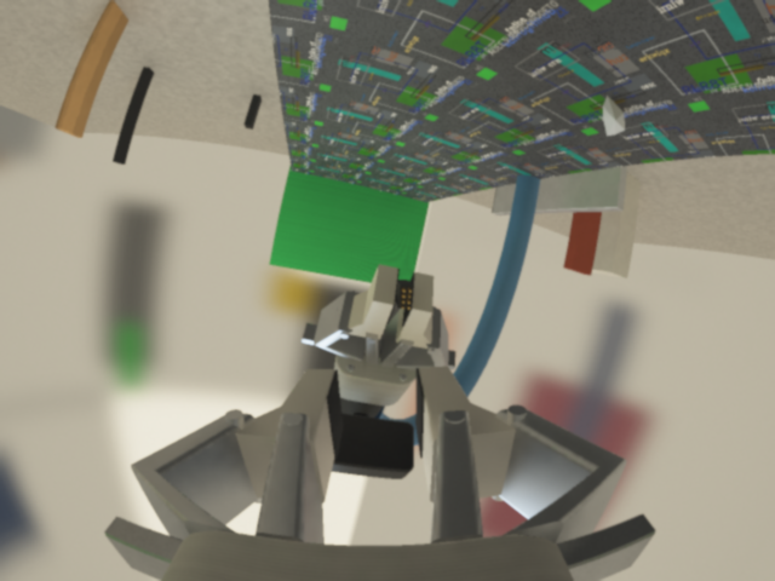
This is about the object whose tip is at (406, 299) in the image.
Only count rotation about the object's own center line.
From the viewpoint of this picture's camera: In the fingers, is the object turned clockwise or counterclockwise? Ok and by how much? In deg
counterclockwise, 9°

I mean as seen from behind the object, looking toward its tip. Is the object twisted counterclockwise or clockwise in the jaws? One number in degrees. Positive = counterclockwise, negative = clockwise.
-9

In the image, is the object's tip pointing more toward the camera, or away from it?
toward
